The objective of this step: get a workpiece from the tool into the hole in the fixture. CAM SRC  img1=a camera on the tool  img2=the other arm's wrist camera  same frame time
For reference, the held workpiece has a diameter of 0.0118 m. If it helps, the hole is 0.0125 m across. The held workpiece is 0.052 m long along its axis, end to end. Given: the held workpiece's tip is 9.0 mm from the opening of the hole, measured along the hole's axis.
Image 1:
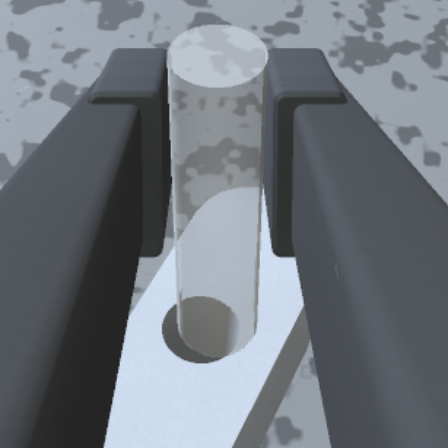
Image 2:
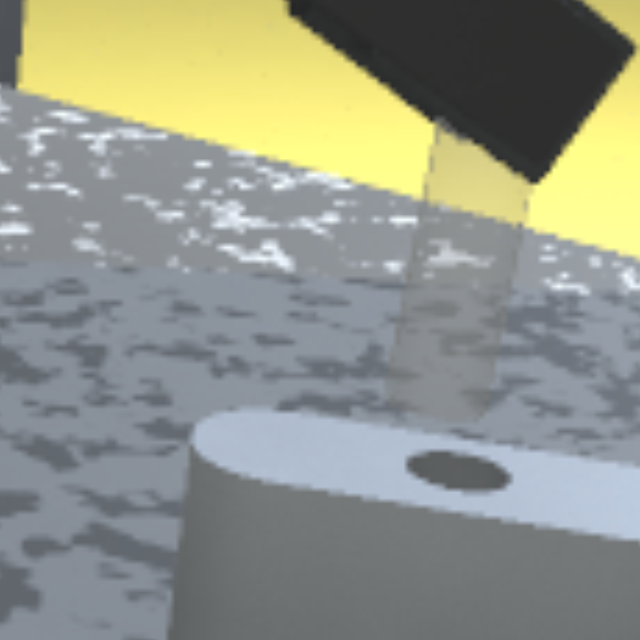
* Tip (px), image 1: x=217, y=327
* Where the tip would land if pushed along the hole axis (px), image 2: x=423, y=479
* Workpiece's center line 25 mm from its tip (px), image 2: x=476, y=197
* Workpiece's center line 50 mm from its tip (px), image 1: x=217, y=69
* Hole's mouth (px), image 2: x=458, y=471

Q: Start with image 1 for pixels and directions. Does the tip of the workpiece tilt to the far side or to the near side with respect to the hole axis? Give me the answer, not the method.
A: Near side

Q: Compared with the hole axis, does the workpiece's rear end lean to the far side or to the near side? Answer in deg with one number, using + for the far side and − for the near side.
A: 4
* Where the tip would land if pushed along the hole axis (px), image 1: x=214, y=359

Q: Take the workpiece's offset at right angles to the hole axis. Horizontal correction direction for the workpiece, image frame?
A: left

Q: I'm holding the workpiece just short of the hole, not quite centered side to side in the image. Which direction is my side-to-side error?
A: Rightward.
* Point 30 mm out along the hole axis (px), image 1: x=208, y=209
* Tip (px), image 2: x=434, y=406
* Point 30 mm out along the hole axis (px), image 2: x=497, y=228

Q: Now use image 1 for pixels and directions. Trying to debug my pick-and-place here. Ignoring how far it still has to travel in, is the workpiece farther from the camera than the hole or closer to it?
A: Closer

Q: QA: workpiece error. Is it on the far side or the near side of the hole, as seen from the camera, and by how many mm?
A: Near side, 5.3 mm
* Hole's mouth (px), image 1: x=200, y=329
